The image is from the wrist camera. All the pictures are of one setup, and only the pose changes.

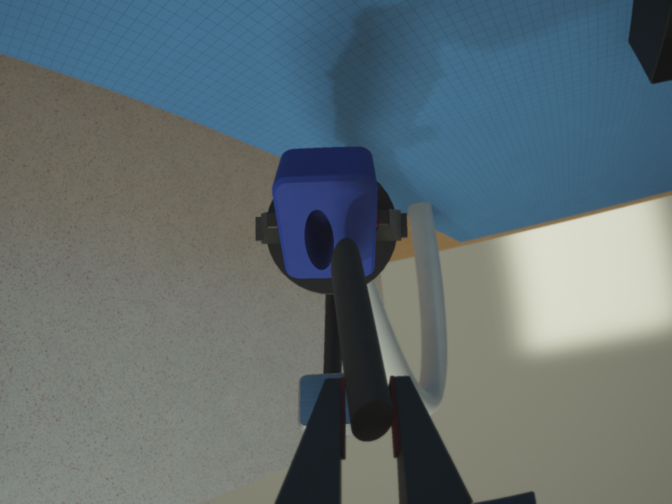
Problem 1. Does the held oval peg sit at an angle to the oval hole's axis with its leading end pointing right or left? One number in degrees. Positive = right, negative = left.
-6
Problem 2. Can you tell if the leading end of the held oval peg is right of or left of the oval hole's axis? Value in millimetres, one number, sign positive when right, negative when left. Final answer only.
12.0
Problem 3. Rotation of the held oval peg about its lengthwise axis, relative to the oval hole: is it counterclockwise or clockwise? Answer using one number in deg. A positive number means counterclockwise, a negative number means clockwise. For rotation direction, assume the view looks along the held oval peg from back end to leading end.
0
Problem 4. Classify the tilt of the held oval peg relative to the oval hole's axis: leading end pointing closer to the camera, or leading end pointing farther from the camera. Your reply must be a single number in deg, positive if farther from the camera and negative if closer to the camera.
0
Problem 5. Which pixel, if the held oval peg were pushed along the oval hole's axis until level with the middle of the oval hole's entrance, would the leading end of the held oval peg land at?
(345, 241)
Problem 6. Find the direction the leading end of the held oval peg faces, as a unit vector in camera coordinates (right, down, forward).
[-0.10, -0.66, 0.74]

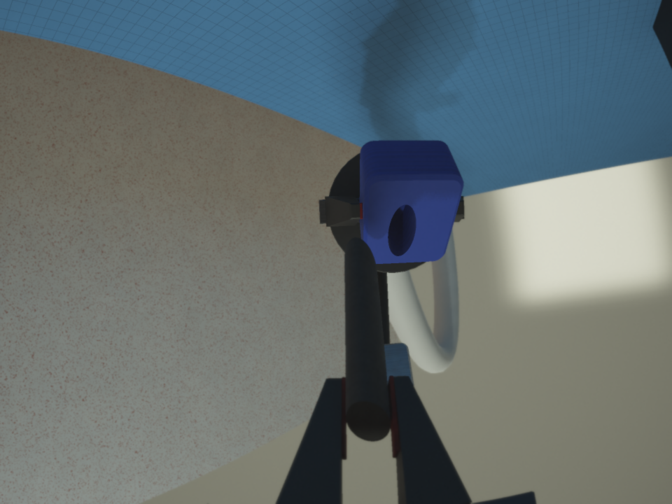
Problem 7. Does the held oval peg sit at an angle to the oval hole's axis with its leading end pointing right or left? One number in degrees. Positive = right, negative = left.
0
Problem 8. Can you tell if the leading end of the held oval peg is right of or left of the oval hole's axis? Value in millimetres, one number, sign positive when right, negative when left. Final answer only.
-20.2
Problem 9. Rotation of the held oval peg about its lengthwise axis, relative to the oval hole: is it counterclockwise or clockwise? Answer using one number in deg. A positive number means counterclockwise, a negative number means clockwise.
8
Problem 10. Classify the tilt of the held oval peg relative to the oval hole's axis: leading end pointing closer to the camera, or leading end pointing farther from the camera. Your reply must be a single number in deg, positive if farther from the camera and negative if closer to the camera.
8
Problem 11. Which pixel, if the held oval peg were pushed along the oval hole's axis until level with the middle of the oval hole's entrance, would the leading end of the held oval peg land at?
(357, 226)
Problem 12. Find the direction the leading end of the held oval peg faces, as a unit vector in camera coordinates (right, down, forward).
[0.01, -0.67, 0.74]

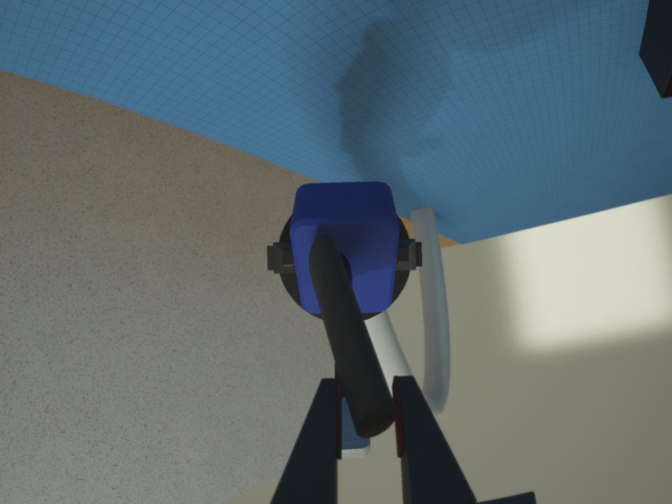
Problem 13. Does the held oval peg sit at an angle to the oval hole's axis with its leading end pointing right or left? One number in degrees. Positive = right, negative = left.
-15
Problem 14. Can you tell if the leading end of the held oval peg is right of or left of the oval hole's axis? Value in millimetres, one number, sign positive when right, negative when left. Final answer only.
-5.5
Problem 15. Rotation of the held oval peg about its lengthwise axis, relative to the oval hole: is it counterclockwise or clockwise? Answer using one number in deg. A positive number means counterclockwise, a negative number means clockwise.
0
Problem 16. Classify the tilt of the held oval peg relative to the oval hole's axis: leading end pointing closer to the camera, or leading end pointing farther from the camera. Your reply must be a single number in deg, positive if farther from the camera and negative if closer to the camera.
-4
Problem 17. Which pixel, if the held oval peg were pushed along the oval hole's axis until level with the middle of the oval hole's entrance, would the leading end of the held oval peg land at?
(325, 256)
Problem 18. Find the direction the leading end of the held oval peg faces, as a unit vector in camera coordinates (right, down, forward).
[-0.25, -0.70, 0.66]

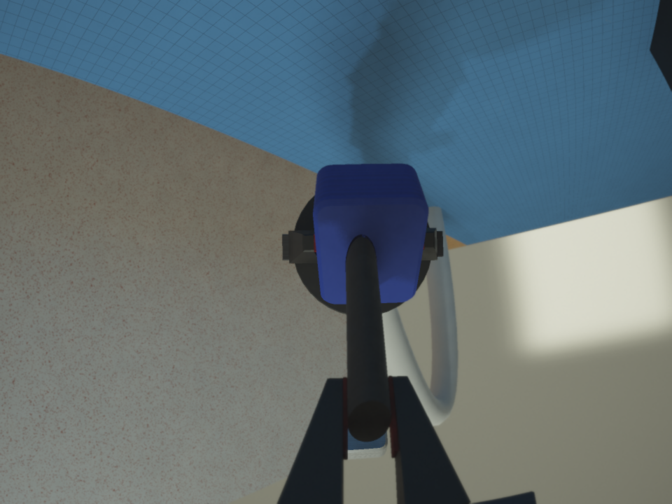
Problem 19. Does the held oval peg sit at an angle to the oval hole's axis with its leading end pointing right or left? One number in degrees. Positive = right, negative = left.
0
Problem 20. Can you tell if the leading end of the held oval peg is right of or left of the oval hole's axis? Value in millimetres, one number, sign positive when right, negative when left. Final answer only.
0.0
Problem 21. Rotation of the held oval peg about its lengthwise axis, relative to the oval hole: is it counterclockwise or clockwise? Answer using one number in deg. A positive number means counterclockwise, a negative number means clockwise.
0
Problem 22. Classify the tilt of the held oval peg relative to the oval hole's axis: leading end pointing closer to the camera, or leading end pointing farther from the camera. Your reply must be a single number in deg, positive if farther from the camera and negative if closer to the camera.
0
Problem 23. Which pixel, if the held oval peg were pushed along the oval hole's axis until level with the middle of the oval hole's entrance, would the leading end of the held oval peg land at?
(361, 267)
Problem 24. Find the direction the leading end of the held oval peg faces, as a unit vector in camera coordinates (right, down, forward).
[0.01, -0.67, 0.74]

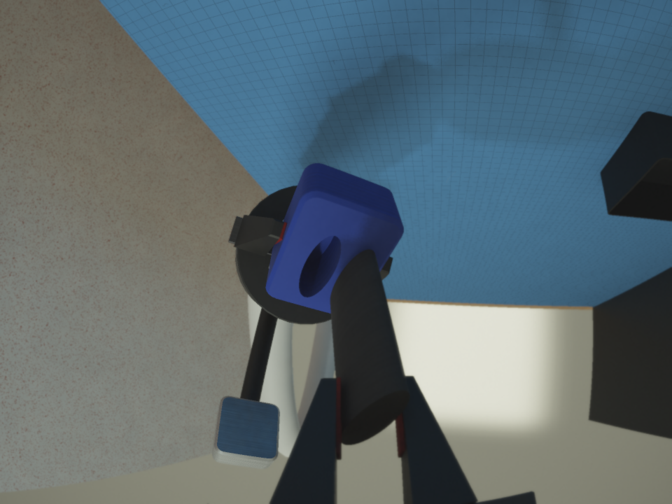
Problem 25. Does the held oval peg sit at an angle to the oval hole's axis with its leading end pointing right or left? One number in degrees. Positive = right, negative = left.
-2
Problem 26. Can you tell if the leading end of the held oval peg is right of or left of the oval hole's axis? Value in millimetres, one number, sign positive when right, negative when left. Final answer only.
13.7
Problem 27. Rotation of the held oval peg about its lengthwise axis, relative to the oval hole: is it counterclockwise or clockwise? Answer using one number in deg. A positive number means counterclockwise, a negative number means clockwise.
-2
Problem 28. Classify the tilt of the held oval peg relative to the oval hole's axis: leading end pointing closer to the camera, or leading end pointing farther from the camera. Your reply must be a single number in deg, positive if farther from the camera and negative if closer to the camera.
2
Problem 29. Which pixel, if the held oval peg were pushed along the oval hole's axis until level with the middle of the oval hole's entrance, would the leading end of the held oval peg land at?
(351, 278)
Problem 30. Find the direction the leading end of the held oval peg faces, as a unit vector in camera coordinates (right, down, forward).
[-0.06, -0.57, 0.82]

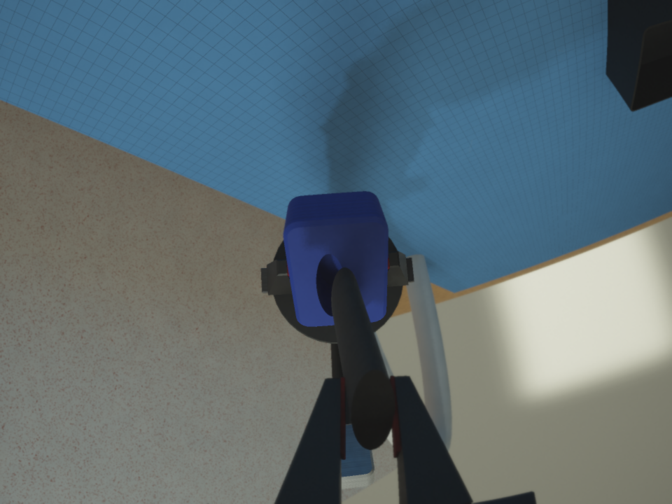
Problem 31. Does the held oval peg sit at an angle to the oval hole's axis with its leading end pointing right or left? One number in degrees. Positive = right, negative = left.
-4
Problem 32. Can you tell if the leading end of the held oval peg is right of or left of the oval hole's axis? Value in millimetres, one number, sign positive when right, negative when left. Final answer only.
6.0
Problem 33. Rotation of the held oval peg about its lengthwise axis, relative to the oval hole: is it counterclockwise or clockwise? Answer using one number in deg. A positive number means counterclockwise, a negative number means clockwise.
-1
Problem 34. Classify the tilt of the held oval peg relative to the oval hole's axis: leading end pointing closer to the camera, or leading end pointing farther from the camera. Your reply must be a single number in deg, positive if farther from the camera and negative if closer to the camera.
10
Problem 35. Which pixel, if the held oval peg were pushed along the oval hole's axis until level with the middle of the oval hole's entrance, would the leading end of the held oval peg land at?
(345, 294)
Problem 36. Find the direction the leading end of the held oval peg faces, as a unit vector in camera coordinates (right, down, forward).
[-0.10, -0.37, 0.93]

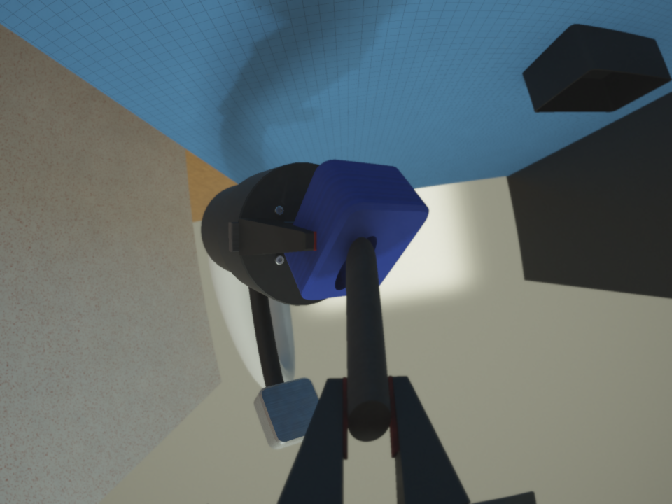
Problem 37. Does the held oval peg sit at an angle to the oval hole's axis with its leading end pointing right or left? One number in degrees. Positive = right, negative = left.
18
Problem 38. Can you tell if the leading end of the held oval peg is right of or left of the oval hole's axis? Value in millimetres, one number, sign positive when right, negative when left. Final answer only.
1.4
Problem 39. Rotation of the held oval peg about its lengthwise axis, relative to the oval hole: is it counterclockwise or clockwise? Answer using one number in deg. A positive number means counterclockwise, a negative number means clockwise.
23
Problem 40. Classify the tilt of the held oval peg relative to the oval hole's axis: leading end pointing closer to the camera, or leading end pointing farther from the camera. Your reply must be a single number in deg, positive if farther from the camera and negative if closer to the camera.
19
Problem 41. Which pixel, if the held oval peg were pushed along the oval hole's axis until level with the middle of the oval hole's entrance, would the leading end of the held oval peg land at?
(356, 261)
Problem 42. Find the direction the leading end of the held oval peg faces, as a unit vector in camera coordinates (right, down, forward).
[0.01, -0.67, 0.74]

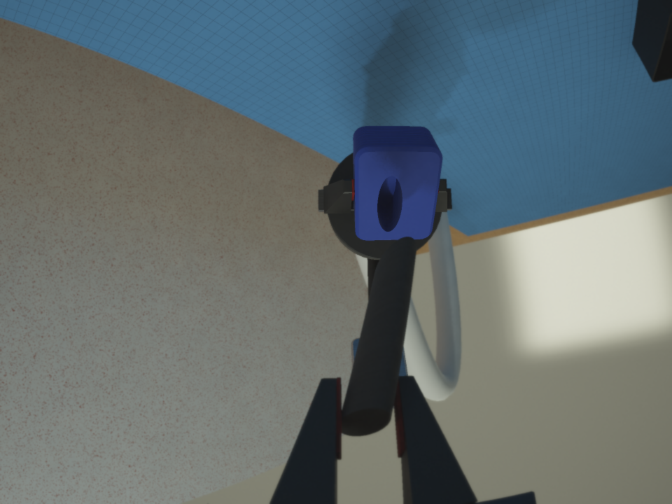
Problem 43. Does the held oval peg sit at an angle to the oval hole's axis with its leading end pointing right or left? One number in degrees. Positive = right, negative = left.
14
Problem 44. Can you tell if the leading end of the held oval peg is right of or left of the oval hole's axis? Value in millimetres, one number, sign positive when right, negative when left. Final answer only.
-2.8
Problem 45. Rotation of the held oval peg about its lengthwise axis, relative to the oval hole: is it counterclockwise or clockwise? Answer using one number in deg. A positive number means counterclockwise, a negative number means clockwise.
-17
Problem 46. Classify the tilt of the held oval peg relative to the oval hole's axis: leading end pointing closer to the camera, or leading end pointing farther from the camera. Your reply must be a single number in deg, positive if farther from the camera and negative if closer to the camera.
-1
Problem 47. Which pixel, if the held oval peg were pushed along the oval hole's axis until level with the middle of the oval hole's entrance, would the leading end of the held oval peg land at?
(382, 196)
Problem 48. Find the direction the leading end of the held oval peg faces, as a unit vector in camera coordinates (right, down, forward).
[0.24, -0.70, 0.67]
